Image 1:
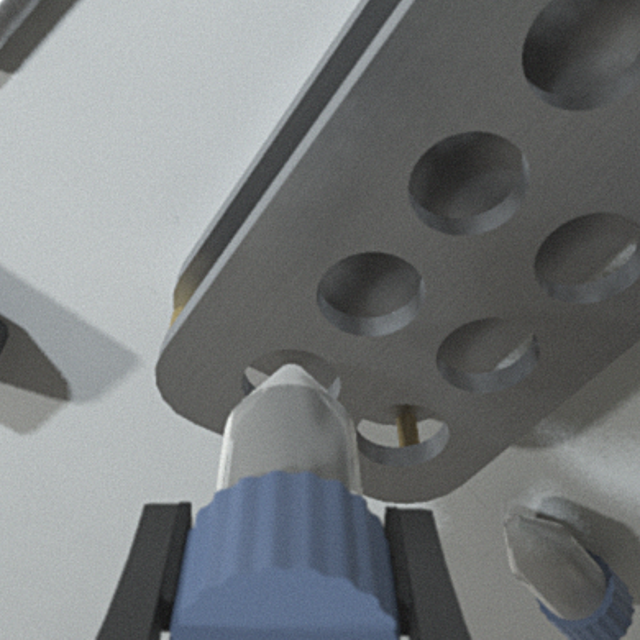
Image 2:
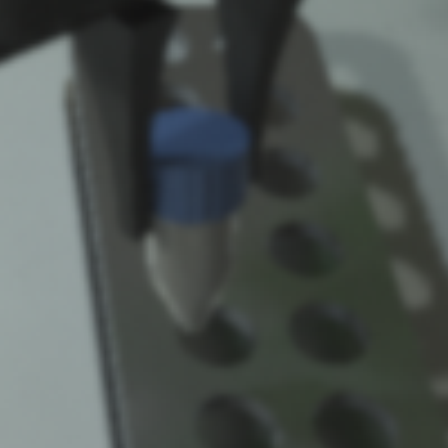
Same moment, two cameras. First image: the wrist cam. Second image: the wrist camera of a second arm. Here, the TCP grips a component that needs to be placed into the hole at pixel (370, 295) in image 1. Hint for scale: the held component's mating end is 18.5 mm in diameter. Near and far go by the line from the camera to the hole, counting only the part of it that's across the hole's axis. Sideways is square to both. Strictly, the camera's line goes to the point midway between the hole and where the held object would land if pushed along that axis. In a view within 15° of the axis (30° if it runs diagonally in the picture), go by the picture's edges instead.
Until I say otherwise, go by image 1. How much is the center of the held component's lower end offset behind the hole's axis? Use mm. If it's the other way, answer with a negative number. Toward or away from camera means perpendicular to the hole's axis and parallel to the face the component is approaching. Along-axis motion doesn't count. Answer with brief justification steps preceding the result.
Image 1: leading end at (291, 376), hole at (370, 295)
Image 2: leading end at (192, 324), hole at (216, 334)
Let g be the gap along the axis, d the offset away from image 1's camera, and s the offset to the right in image 1
s ≈ -13.6 mm
In image 1 it looks 11.8 mm out along the axis: 0.63 g + 0.77 d + 0.06 s = 11.8
In image 2 it looks 0.8 mm out along the axis: 0.62 g - 0.45 d + 0.64 s = 0.8
Solving: g = 17.1 mm, d = 2.4 mm
Answer: 2.4

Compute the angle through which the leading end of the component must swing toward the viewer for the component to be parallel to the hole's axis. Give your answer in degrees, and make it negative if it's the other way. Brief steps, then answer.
If it were straight, the component would be seen about 45° from end-on
It's seen about 32° from end-on
Its tail end leans 45 - 32 = 13° toward the viewer, so its leading end points away from the viewer
Answer: 13

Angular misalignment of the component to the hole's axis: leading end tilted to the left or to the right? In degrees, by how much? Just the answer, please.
left, 1°
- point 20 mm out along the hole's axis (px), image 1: (378, 377)
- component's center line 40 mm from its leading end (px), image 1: (287, 567)
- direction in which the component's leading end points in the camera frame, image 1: [0.00, -0.40, 0.91]
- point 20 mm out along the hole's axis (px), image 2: (230, 282)
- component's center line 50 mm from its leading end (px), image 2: (191, 143)
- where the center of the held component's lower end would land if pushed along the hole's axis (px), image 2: (182, 368)
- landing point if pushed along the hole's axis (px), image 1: (294, 308)
